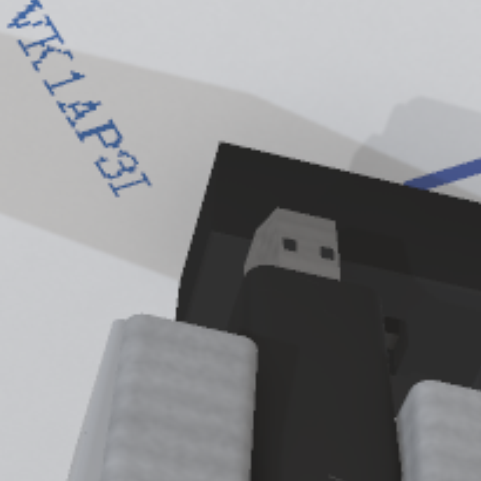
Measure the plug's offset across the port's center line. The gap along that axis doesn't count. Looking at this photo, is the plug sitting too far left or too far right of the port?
It's sitting too far left.
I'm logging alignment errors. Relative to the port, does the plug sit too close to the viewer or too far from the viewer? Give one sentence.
It sits too close to the viewer.
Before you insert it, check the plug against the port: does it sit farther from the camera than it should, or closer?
Closer
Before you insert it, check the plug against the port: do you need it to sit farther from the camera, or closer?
Farther
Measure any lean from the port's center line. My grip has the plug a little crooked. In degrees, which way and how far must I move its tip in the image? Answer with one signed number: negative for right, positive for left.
-3.2°
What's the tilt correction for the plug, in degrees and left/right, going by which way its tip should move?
3.2° right
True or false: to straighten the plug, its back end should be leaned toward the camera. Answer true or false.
false
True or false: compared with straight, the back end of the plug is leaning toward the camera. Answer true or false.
true
